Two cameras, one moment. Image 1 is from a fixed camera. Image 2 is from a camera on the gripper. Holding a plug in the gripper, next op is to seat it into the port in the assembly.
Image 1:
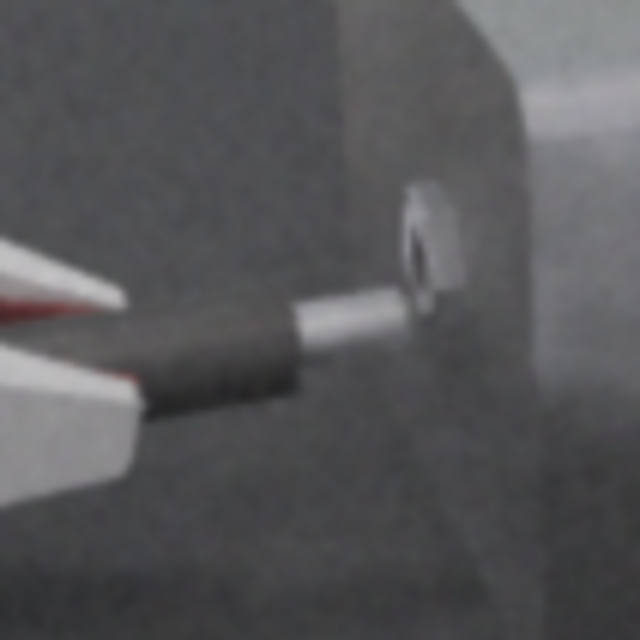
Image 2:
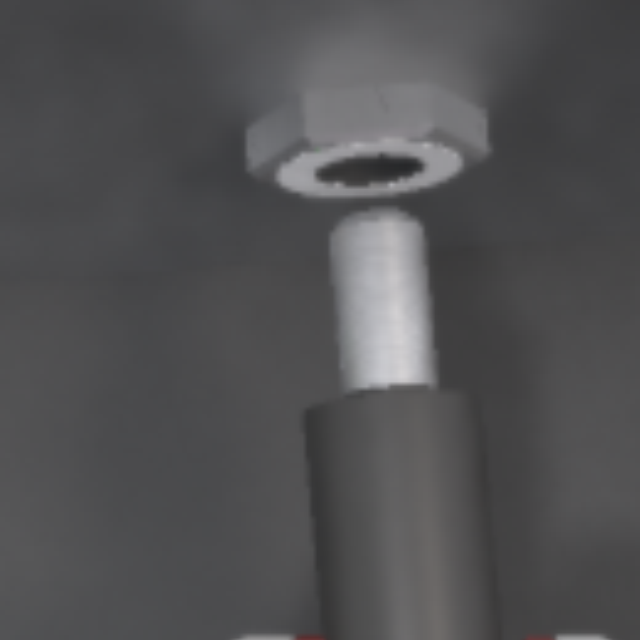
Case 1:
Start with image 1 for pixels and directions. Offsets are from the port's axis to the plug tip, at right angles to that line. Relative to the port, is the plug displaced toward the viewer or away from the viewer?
Away from the viewer
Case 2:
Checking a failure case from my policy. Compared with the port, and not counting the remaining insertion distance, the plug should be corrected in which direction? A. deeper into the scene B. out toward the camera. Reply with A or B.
B
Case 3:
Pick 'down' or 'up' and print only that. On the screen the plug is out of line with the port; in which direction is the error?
down
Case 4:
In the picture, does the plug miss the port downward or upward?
It misses downward in the picture.
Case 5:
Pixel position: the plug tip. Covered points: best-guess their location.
(408, 316)
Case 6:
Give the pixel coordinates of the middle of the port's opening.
(418, 258)
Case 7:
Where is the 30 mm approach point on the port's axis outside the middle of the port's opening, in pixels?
(79, 316)
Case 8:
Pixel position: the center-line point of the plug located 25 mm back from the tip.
(128, 365)
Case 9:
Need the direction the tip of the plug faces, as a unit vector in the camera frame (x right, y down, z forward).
[0.93, -0.13, 0.35]
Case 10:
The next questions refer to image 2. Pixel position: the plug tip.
(375, 218)
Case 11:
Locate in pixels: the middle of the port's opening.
(369, 170)
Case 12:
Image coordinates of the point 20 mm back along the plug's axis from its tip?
(405, 562)
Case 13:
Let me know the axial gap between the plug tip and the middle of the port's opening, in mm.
1.3 mm
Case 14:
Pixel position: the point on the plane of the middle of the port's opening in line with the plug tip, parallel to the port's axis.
(373, 197)
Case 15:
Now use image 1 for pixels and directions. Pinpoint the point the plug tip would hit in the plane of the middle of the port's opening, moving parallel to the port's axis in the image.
(421, 314)
